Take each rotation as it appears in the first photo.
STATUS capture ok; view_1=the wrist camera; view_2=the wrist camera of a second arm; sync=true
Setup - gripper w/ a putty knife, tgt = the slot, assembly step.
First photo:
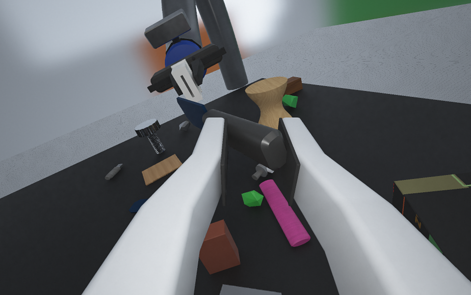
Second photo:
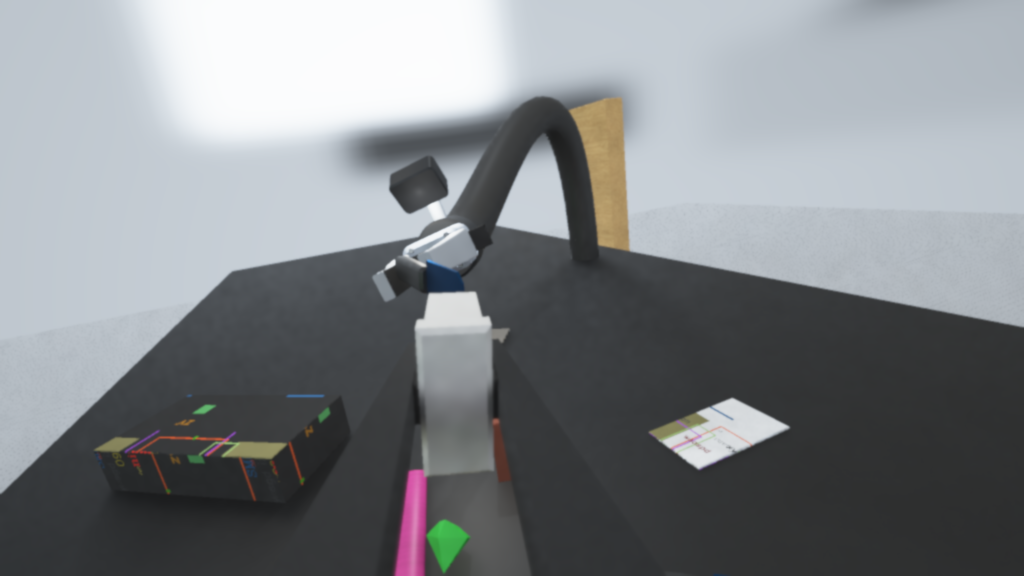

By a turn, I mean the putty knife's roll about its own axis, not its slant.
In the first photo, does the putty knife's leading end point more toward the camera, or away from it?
Away
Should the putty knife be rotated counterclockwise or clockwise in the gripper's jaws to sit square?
Clockwise
